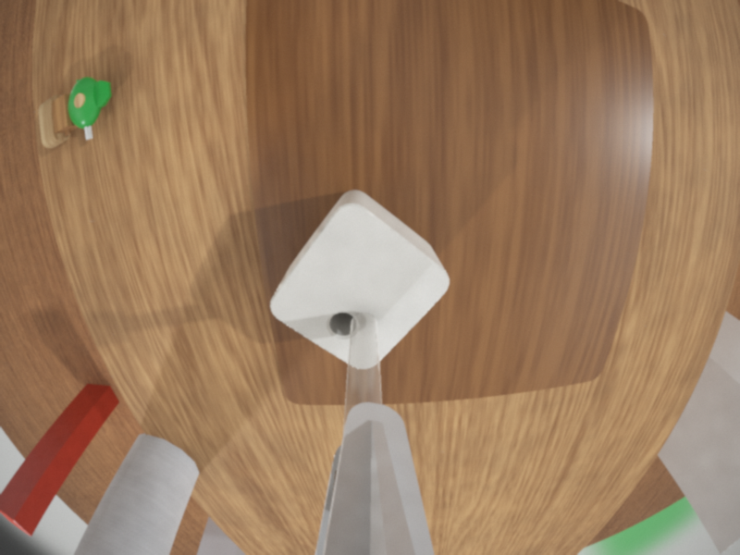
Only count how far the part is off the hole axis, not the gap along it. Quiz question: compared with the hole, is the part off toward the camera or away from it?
Toward it
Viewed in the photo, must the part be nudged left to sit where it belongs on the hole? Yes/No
Yes
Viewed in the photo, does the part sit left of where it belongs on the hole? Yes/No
No
